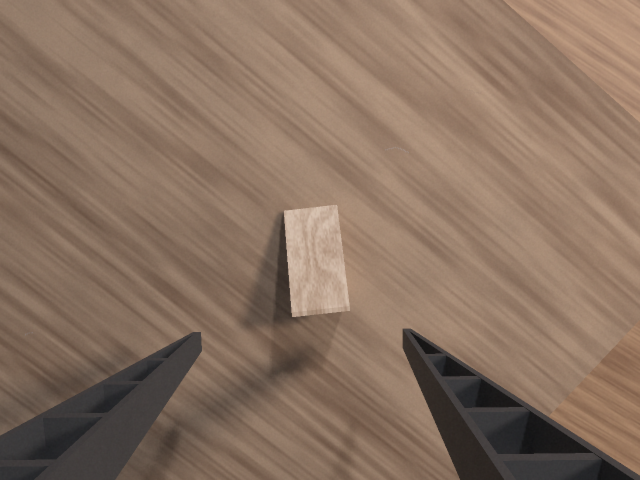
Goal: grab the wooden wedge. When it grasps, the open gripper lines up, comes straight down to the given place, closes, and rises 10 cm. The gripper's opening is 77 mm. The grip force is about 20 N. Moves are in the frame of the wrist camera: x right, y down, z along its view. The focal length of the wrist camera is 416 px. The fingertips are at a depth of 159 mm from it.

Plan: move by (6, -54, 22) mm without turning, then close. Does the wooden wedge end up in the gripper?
No.

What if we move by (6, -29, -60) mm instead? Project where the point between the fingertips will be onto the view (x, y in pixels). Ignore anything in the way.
(316, 276)

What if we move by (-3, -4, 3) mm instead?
(294, 326)

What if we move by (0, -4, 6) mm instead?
(302, 325)

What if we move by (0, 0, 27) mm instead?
(304, 325)

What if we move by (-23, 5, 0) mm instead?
(241, 352)
